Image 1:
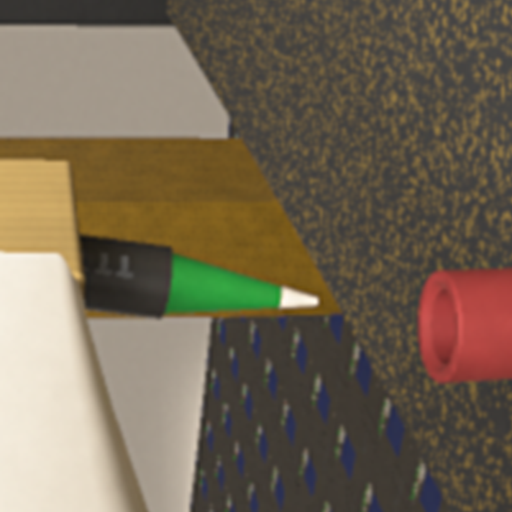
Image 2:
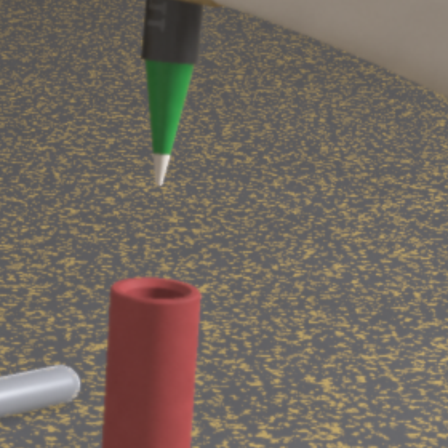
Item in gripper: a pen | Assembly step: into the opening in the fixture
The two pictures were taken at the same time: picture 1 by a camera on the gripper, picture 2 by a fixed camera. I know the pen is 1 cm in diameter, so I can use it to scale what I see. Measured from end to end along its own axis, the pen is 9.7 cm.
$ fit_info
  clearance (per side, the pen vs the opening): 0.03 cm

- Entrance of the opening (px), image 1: (437, 326)
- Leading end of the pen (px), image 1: (316, 301)
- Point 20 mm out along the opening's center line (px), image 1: (302, 332)
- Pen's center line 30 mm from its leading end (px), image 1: (102, 274)
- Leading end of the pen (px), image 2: (158, 184)
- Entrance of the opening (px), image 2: (155, 289)
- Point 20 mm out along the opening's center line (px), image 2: (162, 178)
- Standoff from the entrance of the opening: 17.8 mm
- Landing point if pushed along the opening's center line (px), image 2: (152, 282)
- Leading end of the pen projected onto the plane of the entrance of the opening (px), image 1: (435, 297)

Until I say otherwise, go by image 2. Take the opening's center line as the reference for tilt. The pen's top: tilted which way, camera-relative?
Away from the camera.

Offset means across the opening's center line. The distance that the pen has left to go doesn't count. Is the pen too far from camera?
Yes

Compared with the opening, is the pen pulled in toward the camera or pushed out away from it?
Pushed out
